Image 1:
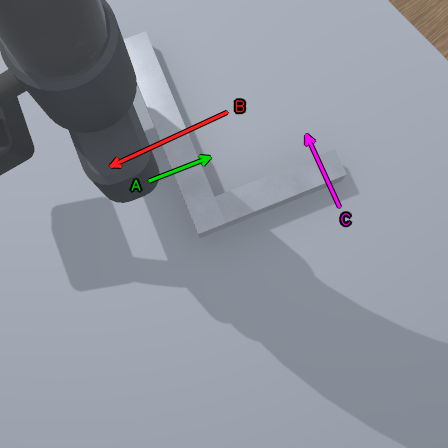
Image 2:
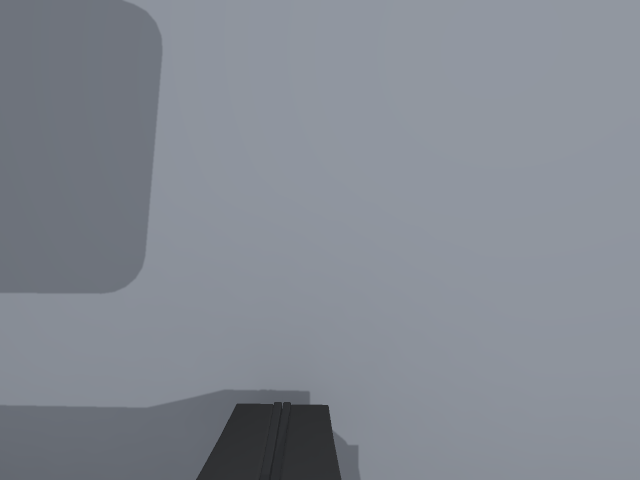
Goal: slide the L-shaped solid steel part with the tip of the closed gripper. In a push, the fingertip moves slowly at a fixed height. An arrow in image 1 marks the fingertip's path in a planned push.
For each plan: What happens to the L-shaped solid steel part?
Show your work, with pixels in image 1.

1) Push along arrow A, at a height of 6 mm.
Center of mass: (211, 153)
Path: (149, 180) to (209, 157)
Looking along the push, its line passes 1 mm right of the center of mass.
That leaves almost no lever to turn it.
Answer: It slides along with almost no turn.
